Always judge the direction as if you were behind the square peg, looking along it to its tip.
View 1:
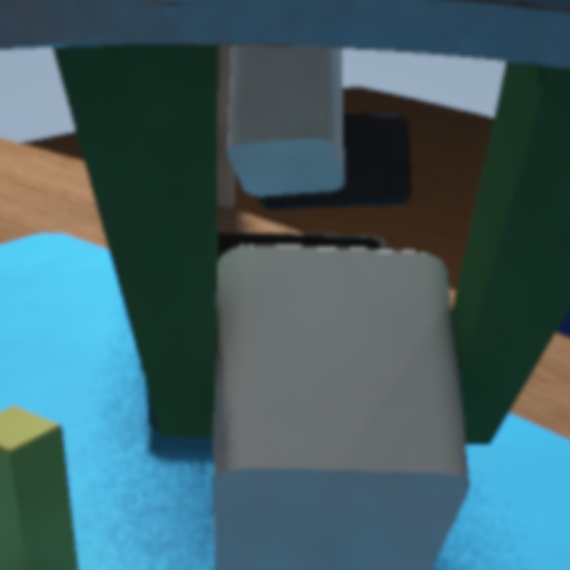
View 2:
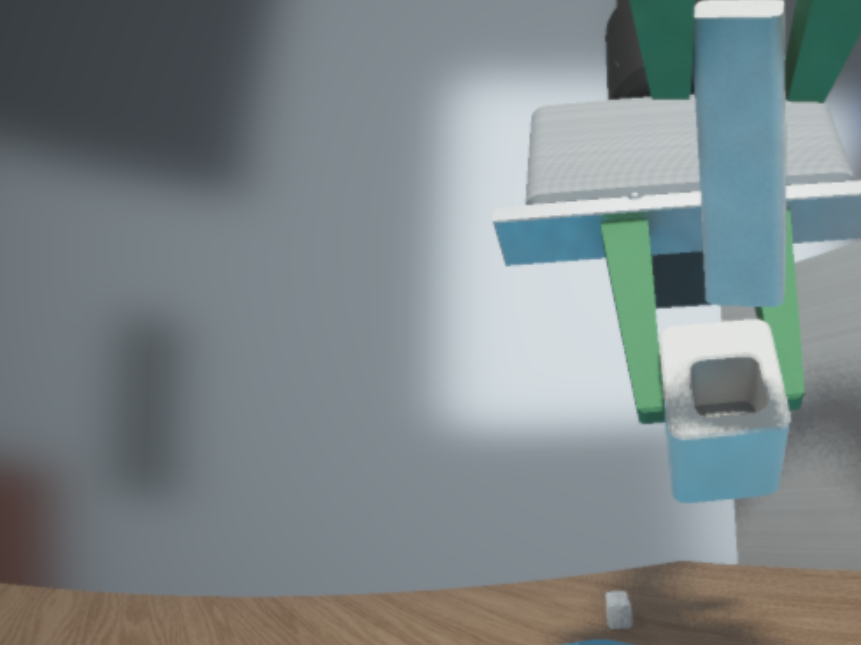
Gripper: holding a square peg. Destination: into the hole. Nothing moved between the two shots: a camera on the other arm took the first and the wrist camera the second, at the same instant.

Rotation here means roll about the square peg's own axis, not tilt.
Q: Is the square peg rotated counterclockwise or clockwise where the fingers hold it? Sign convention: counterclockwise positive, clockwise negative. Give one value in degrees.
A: -10
